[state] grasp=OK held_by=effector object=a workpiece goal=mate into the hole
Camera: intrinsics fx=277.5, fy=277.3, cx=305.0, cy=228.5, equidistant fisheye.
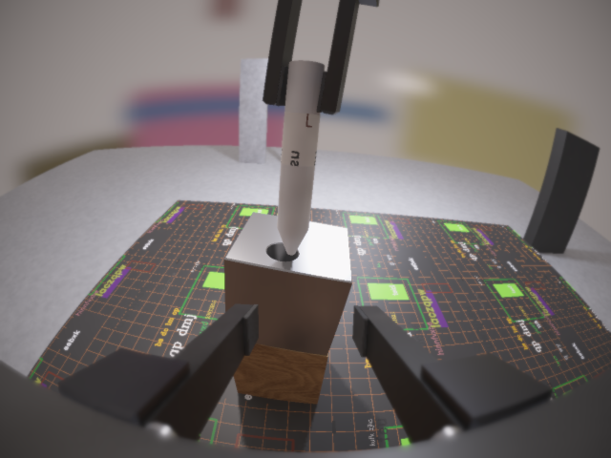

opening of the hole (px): (282, 251)
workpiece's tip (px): (291, 253)
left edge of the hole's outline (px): (266, 249)
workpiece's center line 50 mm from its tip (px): (296, 179)
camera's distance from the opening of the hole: 18.7 cm
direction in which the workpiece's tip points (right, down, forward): [-0.09, 0.92, 0.38]

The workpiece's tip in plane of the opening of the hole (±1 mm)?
yes
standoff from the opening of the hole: 0.5 mm
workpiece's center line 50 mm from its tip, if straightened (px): (302, 182)
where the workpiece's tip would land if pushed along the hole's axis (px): (290, 253)

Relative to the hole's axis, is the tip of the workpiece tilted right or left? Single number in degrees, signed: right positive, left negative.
4

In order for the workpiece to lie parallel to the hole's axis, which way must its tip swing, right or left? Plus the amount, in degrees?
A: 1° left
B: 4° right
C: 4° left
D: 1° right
C

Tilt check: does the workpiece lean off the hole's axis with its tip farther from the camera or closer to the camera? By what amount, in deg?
closer, 6°

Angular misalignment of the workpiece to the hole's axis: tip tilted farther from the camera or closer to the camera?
closer

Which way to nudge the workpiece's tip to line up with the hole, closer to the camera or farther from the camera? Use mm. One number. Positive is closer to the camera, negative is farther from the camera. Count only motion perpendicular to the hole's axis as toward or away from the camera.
-1.3

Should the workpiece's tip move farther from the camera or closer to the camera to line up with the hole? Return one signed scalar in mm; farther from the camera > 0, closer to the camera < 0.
1.3
